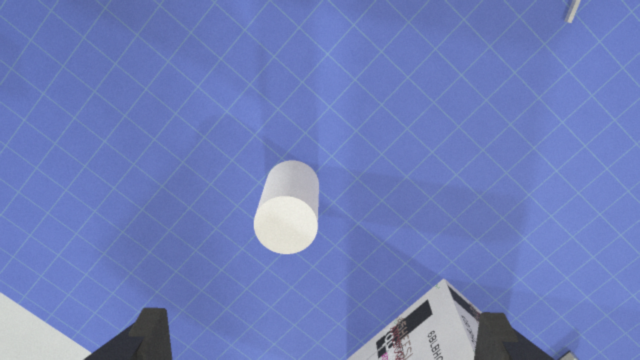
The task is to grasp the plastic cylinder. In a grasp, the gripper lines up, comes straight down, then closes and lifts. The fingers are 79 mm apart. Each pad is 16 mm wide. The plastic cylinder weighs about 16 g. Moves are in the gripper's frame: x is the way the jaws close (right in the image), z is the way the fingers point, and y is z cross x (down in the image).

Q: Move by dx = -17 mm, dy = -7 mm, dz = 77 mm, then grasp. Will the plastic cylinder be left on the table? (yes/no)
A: no

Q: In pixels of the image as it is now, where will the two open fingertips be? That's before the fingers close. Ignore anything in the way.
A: (182, 198) and (382, 200)

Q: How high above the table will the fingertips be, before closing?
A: 24 mm

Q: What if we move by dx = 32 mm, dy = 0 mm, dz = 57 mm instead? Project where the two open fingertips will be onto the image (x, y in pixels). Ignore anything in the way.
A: (302, 239) and (520, 241)
